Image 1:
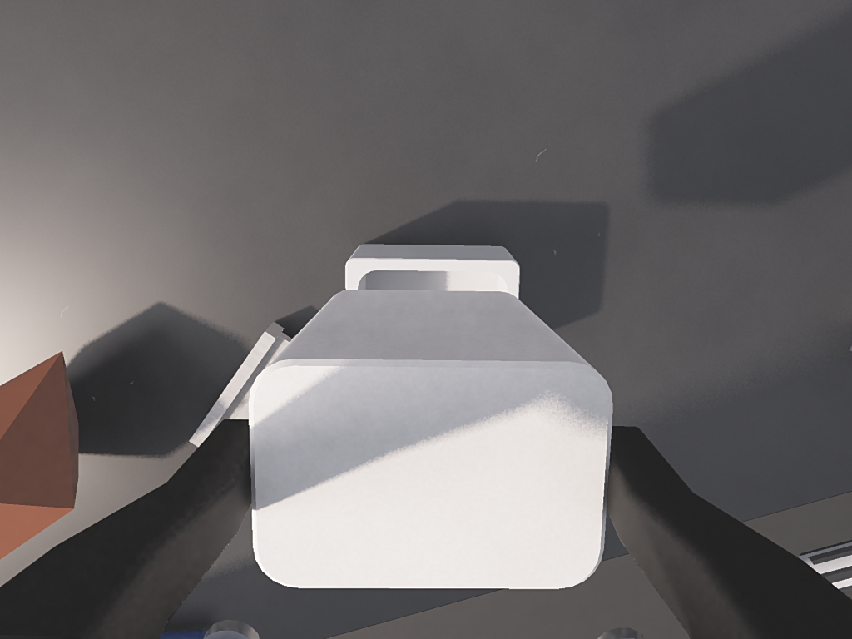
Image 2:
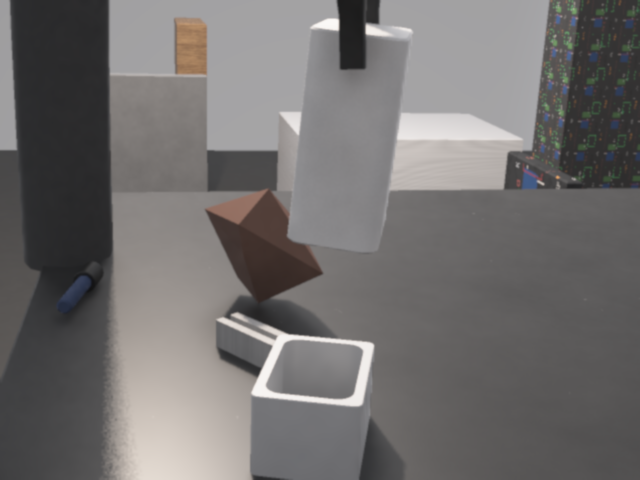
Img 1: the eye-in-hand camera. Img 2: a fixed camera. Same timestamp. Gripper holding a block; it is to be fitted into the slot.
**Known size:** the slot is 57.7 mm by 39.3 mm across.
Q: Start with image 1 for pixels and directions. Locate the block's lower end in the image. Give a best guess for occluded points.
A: [424, 355]
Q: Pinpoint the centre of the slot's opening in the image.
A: [432, 320]
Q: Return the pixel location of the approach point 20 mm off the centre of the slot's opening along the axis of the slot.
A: [432, 334]
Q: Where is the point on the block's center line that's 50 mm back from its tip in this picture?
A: [427, 408]
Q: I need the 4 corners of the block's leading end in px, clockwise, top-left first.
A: [328, 291], [522, 294], [517, 417], [330, 415]
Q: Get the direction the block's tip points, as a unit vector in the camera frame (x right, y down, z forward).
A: [-0.02, -0.16, 0.99]
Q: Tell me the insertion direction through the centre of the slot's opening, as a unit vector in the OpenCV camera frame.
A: [0.00, -0.24, 0.97]
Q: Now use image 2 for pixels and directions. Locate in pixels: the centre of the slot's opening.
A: [316, 367]
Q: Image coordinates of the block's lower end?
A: [338, 229]
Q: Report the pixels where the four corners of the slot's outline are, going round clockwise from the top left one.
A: [286, 337], [365, 345], [352, 401], [262, 391]
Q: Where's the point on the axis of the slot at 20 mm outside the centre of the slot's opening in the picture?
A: [318, 327]
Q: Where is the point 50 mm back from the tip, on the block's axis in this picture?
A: [353, 116]
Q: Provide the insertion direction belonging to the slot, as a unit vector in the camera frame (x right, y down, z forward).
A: [-0.04, 0.95, 0.30]
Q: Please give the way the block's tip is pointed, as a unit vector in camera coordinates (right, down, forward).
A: [-0.12, 0.94, 0.32]
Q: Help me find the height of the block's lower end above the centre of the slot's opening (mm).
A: 66.3 mm
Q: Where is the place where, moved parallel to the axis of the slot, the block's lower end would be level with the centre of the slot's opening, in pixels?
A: [331, 366]
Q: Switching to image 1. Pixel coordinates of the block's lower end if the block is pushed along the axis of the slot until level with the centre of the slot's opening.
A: [425, 303]
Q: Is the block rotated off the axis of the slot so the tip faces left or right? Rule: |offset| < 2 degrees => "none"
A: none
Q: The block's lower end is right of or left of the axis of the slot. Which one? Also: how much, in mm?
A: left, 2.4 mm
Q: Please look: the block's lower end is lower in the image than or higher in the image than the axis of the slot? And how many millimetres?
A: higher, 6.7 mm
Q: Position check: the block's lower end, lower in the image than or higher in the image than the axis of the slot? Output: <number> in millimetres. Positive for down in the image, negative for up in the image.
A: -6.7
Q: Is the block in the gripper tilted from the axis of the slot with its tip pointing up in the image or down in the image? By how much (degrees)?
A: down, 5 degrees
